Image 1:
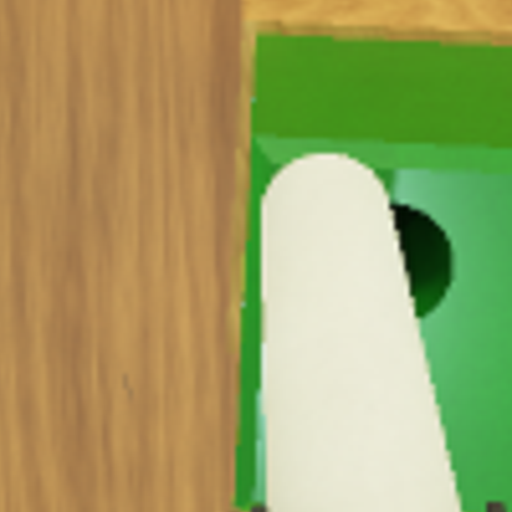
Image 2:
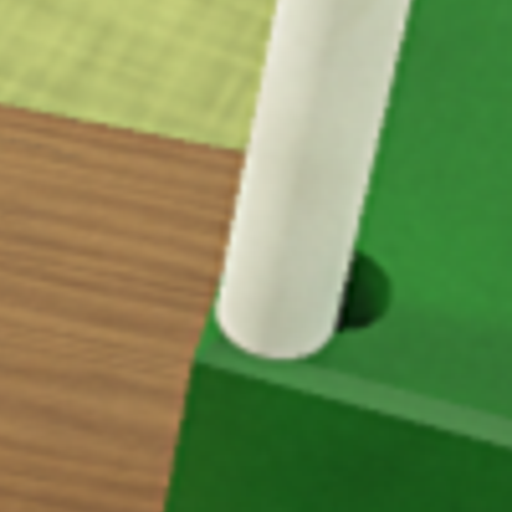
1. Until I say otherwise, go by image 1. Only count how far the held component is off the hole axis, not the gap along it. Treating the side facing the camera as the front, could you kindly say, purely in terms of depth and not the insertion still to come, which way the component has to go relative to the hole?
Toward the back

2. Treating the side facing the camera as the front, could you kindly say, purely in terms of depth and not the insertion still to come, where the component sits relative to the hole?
In front of it

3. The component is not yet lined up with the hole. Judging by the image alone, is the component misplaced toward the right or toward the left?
Toward the left
